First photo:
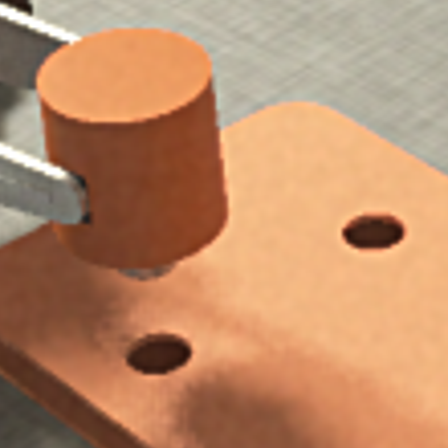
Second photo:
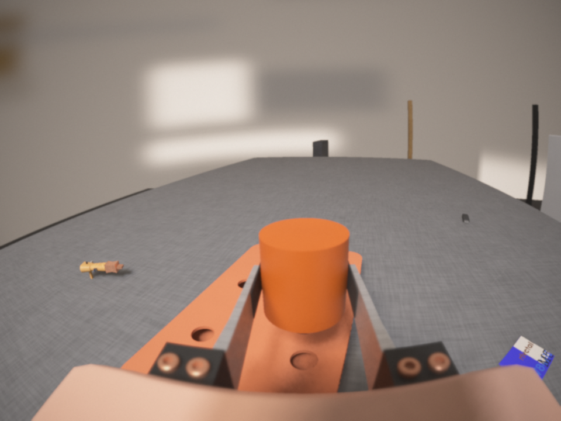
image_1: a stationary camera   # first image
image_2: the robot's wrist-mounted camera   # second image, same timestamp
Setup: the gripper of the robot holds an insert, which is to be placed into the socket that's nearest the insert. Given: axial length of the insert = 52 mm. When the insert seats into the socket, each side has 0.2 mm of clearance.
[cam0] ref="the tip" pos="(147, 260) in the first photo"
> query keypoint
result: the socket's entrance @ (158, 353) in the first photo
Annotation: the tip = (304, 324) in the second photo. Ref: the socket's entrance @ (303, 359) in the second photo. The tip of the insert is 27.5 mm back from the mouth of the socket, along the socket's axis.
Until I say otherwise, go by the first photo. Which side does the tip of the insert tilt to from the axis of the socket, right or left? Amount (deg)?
0°
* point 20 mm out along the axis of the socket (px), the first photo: (150, 286)
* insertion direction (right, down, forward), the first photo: [0.07, 0.81, 0.59]
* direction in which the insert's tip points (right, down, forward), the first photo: [0.07, 0.81, 0.59]
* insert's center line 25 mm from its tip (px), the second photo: (304, 284)
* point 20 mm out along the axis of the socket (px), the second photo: (304, 335)
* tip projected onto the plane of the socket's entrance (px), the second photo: (303, 359)
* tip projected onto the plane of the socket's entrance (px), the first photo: (159, 353)
